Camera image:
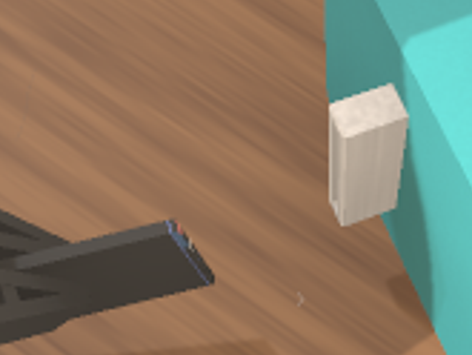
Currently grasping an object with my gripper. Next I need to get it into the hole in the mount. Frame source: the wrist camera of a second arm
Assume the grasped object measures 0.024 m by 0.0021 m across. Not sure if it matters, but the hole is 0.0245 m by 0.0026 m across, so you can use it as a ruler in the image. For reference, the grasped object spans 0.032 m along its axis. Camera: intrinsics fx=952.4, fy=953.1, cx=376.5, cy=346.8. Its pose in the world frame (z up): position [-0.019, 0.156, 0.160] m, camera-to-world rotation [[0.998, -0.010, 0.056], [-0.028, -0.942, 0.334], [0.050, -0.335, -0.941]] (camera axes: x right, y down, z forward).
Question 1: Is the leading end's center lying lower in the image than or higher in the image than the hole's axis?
Lower
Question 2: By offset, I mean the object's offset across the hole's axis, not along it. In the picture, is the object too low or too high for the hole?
It's too low in the picture.
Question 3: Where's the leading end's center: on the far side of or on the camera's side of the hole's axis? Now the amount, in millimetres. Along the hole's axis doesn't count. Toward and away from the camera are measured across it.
Unclear from this view: probably between 5.0 mm to the camera's side and 5.0 mm to the far side. A closer look or another angle would help.
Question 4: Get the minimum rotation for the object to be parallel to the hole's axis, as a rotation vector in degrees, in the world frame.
[-3, 7, 10]
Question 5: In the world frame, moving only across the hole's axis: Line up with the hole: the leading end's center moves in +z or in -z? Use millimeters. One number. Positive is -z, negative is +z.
-4.8
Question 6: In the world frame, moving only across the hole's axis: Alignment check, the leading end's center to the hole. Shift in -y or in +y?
+y
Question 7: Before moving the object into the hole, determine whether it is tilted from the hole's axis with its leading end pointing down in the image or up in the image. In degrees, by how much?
5.8° down
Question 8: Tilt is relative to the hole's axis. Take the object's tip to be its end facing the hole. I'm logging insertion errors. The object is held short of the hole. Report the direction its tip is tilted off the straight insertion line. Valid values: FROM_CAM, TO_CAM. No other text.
TO_CAM
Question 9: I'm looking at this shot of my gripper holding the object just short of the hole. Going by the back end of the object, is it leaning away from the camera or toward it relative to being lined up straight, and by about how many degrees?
Away from the camera, 11.5°
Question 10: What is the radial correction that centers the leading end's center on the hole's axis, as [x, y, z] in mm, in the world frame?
[-1.1, 2.7, 4.8]
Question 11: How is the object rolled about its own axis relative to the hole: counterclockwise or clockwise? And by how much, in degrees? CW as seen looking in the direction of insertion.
2.7° clockwise
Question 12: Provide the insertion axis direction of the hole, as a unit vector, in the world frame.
[0.93, 0.37, 0.00]
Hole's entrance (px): (335, 171)
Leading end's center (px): (197, 253)
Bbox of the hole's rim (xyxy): [331, 120, 339, 214]
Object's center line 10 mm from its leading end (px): (134, 268)
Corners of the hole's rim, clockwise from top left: (332, 120), (339, 135), (337, 214), (331, 201)
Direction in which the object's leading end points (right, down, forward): [0.97, -0.24, 0.00]
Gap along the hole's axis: 24.5 mm
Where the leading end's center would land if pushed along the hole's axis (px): (341, 201)
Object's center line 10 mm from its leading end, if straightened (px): (135, 275)
